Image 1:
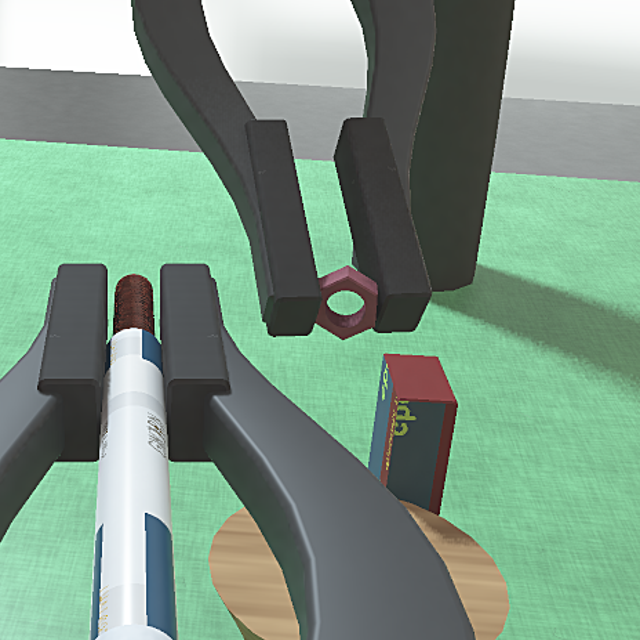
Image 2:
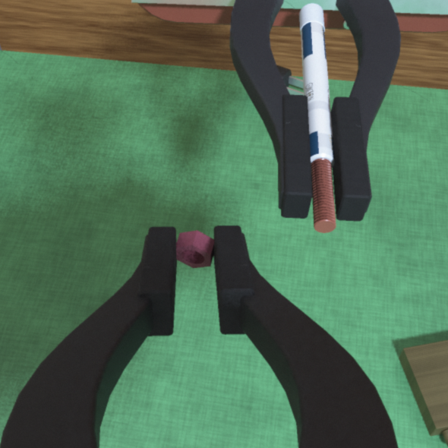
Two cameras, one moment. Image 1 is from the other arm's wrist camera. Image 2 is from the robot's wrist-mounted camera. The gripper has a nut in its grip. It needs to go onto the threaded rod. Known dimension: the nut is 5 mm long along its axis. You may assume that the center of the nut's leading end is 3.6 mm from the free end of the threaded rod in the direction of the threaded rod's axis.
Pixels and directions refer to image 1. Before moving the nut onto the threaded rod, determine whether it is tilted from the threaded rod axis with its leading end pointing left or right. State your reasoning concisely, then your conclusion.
Leading end at (345, 309)
10 mm back along its center line: (345, 285)
If it were straight, that would be at (334, 285)
The difference has a component of 10.4 px right
At about 6.08 px/mm, that's 10.4 / 6.08 = 1.7 mm
Its back end leans asin(1.7 / 10) = 10° that way, so its leading end points left
Answer: Left

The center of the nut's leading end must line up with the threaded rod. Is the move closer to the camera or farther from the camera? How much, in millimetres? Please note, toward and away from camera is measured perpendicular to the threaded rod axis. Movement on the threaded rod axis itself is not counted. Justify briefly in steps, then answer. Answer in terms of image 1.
Image 1: leading end at (345, 309), threaded rod at (133, 290)
Image 2: leading end at (197, 241), threaded rod at (324, 227)
Let g be the gap along the axis, d the offset away from image 1's camera, and s the offset to the right in image 1
s ≈ 31.4 mm
In image 1 it looks -2.9 mm out along the axis: 0.38 g - 0.9 d + 0.22 s = -2.9
In image 2 it looks 1.7 mm out along the axis: 0.81 g + 0.53 d - 0.25 s = 1.7
Solving: g = 3.7 mm, d = 12.4 mm
Answer: Closer, 12.4 mm

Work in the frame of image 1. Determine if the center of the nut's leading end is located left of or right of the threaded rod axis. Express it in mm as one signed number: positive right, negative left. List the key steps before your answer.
Leading end at (345, 309), threaded rod at (133, 290)
Gap along the axis ≈ 3.6 mm
Pushed straight on, it lands at (349, 318)
Its miss has a component of 204.1 px right
Scale that way ≈ 6.51 px/mm
Offset = 204.1 / 6.51 = 31.4 mm
Answer: 31.4

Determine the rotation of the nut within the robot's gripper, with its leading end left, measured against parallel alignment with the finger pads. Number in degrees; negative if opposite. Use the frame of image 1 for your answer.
15
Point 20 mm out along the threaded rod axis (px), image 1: (133, 246)
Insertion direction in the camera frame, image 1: [0.00, 0.37, -0.93]
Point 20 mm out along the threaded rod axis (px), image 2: (329, 292)
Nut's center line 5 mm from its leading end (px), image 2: (193, 256)
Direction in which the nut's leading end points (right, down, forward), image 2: [0.24, -0.79, 0.56]
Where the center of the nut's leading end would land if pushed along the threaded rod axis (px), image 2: (198, 230)
